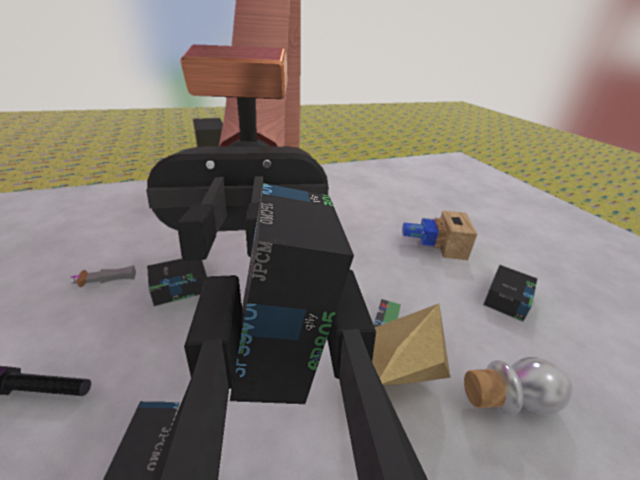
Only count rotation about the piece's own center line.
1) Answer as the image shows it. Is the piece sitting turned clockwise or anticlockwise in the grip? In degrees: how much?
12 degrees clockwise
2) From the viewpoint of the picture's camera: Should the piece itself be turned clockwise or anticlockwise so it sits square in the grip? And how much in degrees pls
12 degrees anticlockwise
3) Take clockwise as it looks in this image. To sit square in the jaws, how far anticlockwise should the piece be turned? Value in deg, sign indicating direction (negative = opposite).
12
